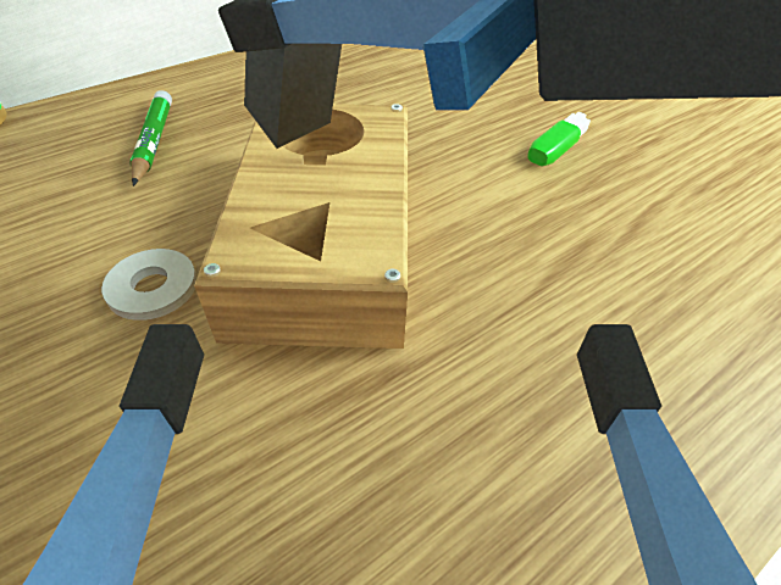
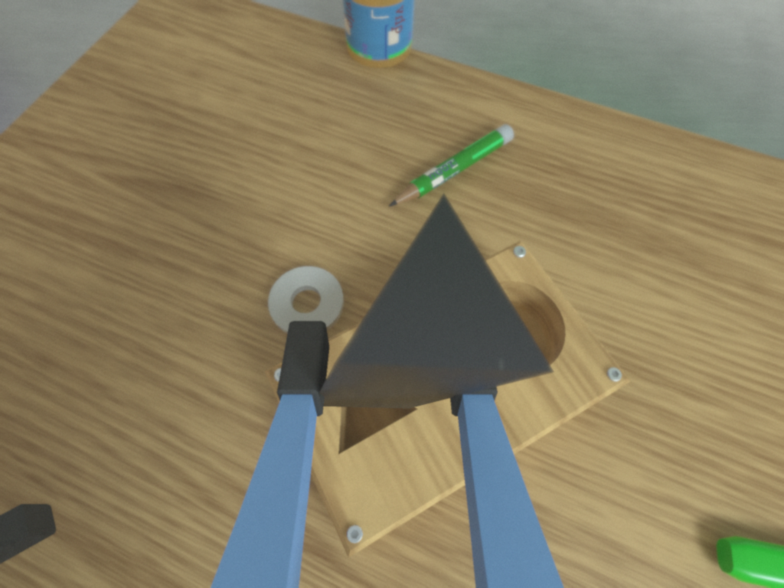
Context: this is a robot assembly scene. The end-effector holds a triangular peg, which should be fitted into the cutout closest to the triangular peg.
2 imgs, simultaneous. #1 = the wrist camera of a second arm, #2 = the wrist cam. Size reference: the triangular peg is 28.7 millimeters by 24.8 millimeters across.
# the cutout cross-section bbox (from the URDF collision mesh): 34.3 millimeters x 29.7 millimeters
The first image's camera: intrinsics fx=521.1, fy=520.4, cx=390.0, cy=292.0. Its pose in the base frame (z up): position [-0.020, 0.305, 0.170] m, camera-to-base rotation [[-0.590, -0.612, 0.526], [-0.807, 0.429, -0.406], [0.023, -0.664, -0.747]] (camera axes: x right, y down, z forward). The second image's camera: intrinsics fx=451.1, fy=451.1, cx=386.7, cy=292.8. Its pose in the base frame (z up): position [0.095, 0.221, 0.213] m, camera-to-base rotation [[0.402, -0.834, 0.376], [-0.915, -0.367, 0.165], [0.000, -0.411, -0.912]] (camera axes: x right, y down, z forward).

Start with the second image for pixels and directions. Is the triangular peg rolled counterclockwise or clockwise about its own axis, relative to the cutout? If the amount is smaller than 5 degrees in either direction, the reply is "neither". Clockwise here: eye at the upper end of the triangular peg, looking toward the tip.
clockwise

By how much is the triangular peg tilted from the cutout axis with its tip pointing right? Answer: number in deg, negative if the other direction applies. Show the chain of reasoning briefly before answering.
Tip at (362, 378)
50 mm back along its center line: (397, 347)
If it were straight, that would be at (350, 318)
The difference has a component of 48.0 px right
At about 5.09 px/mm, that's 48.0 / 5.09 = 9.4 mm
Its upper end leans asin(9.4 / 50) = 11° that way, so its tip points left
Answer: -11

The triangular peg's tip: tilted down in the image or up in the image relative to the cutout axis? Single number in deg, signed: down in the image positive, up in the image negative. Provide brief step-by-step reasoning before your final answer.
Tip at (362, 378)
50 mm back along its center line: (397, 347)
If it were straight, that would be at (350, 318)
The difference has a component of 27.4 px down in the image
At about 4.83 px/mm, that's 27.4 / 4.83 = 5.7 mm
Its upper end leans asin(5.7 / 50) = 7° that way, so its tip points up in the image
Answer: -7
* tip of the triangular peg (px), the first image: (284, 125)
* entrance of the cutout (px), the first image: (300, 229)
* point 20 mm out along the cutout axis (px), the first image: (294, 187)
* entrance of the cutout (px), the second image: (366, 408)
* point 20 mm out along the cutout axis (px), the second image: (364, 397)
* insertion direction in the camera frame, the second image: [0.00, 0.41, 0.91]
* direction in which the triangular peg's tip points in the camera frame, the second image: [-0.19, 0.30, 0.94]
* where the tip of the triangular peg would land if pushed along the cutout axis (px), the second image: (368, 405)
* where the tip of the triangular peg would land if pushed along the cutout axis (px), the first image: (299, 227)

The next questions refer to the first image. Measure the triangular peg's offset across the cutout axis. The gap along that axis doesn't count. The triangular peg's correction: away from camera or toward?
Toward the camera.
